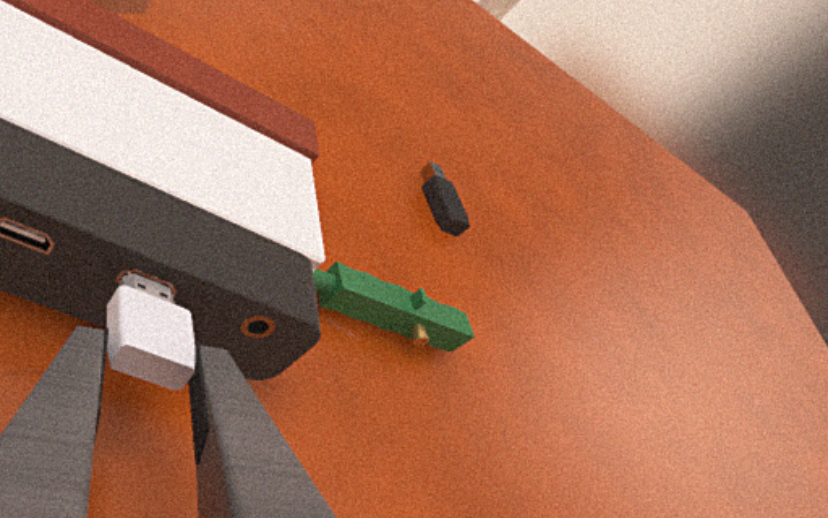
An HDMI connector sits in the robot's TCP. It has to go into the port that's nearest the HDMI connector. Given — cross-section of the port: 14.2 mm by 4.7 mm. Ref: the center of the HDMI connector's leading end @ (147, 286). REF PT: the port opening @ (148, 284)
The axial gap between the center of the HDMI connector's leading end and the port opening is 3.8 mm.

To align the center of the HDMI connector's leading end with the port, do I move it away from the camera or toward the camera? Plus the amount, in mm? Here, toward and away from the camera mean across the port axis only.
away, 3 mm
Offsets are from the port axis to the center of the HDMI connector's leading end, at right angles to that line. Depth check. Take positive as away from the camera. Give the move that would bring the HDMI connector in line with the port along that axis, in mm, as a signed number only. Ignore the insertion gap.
+3
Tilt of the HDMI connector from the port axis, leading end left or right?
left
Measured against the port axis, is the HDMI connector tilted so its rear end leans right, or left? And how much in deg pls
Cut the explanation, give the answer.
right, 4 deg
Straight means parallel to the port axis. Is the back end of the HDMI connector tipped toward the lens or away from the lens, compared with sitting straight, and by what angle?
Toward the lens, 10°
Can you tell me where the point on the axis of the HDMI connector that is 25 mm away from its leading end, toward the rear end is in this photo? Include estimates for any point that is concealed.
(151, 355)
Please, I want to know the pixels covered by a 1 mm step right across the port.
3.9
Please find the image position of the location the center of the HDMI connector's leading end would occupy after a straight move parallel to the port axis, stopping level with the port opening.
(148, 275)
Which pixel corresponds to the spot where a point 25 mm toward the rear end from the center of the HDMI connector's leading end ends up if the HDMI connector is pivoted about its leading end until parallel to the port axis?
(142, 367)
